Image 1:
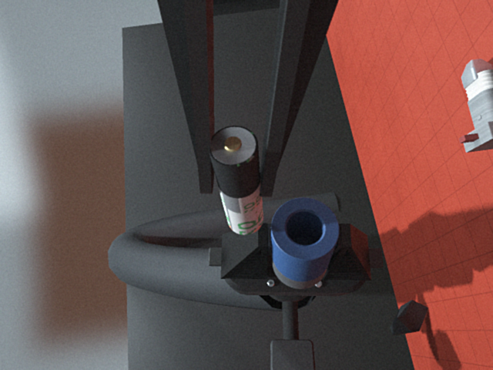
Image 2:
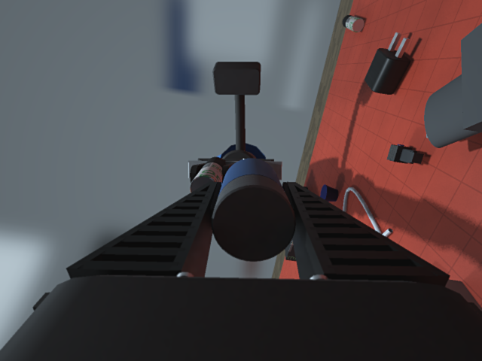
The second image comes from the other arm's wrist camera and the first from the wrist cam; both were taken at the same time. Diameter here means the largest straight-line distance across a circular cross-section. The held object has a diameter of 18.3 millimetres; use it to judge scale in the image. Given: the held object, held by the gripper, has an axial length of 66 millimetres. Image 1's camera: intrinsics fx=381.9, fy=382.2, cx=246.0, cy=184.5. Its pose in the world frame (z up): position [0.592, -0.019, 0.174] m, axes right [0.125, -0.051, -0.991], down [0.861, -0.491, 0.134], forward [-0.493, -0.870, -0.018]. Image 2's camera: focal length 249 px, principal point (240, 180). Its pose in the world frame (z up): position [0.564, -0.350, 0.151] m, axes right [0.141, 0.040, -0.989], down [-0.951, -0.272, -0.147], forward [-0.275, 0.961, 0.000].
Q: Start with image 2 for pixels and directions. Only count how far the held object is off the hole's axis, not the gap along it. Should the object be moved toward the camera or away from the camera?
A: toward the camera
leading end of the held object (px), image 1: (245, 218)
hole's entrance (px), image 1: (304, 227)
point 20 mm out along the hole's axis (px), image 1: (307, 210)
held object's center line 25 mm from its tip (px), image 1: (241, 195)
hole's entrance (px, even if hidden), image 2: (251, 185)
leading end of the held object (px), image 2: (203, 189)
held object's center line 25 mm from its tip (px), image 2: (209, 178)
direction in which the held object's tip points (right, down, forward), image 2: [-0.02, 0.28, -0.96]
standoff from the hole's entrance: 3.4 mm
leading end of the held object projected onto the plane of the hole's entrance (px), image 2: (203, 190)
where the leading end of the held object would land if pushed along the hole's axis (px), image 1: (245, 221)
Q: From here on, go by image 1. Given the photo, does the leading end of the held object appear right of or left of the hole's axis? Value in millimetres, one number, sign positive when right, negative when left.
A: -30.2
